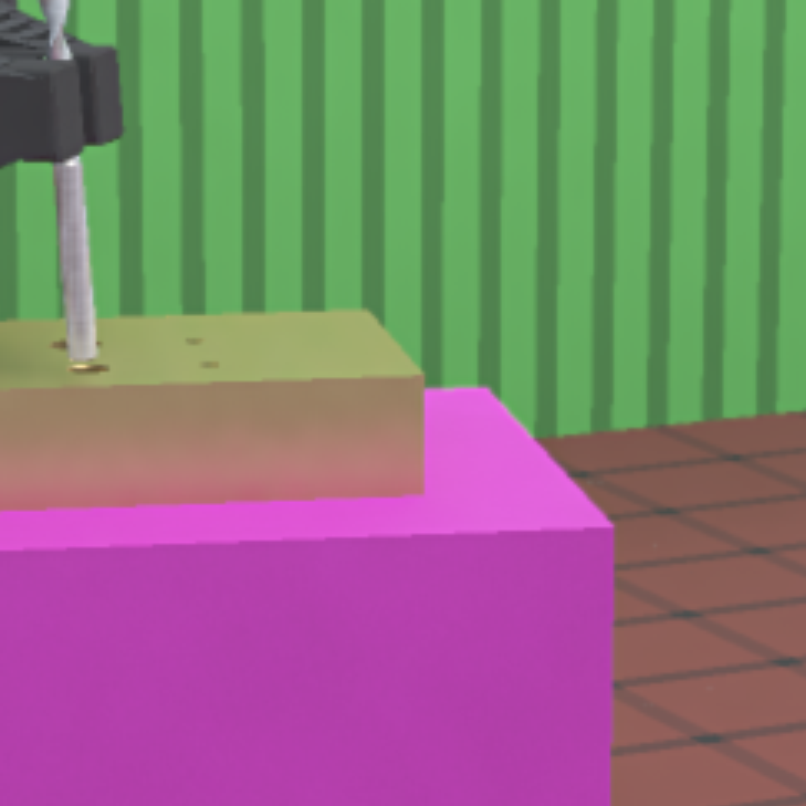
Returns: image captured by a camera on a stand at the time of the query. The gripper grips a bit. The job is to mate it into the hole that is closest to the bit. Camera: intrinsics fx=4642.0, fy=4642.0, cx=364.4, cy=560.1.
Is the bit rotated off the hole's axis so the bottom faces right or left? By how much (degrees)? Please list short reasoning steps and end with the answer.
Bottom at (83, 359)
30 mm back along its center line: (63, 128)
If it were straight, that would be at (79, 125)
The difference has a component of 15.9 px left
At about 7.95 px/mm, that's 15.9 / 7.95 = 2.0 mm
Its back end leans asin(2.0 / 30) = 4° that way, so its bottom points right
So: right, 4°
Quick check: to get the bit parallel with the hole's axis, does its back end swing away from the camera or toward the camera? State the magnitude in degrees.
away, 2°
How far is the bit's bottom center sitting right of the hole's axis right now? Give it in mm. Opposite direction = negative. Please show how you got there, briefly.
Bottom at (83, 359), hole at (88, 368)
Gap along the axis ≈ 1.5 mm
Pushed straight in, it lands at (83, 370)
Its miss has a component of 4.8 px left
Scale that way ≈ 7.83 px/mm
Offset = 4.8 / 7.83 = 0.6 mm
So: -0.6
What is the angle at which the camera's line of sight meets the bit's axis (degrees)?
76°
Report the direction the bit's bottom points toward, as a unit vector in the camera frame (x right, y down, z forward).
[0.06, 0.96, 0.28]
